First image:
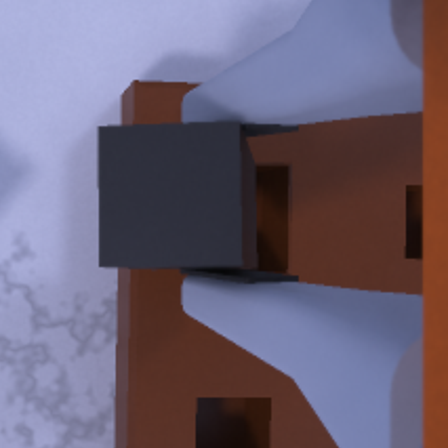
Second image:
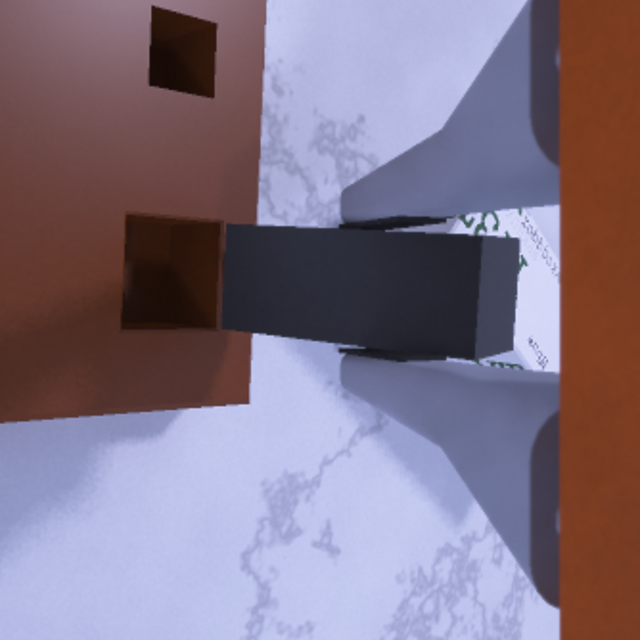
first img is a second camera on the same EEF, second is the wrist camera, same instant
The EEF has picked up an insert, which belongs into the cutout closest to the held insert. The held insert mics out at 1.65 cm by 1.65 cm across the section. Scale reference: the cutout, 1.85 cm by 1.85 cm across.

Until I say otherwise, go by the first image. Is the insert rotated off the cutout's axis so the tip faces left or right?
right
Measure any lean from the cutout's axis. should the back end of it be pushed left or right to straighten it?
right
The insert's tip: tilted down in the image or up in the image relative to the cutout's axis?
down
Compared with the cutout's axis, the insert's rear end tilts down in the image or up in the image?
up
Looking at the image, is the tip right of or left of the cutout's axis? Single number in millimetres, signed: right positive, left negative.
-8
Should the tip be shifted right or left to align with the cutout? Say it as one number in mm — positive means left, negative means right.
-8
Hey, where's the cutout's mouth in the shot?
(236, 217)
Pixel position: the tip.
(203, 216)
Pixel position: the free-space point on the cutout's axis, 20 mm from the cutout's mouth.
(270, 214)
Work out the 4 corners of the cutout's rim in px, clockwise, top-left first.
(184, 162), (289, 165), (288, 273), (182, 271)
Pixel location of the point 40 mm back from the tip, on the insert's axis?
(170, 195)
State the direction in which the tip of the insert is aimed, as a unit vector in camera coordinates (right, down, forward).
[0.18, 0.08, 0.98]
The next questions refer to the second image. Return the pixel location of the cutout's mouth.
(174, 274)
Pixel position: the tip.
(253, 275)
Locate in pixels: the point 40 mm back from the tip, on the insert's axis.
(490, 295)
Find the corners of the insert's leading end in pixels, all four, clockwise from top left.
(226, 223), (283, 227), (278, 323), (221, 329)
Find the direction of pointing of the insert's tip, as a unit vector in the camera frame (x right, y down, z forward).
[-0.85, -0.08, 0.53]
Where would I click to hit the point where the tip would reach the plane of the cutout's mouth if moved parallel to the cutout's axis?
(214, 274)
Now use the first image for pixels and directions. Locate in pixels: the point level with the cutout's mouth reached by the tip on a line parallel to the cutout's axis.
(189, 218)
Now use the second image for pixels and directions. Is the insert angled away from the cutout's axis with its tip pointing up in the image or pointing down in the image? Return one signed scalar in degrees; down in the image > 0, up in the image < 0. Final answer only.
-1.9
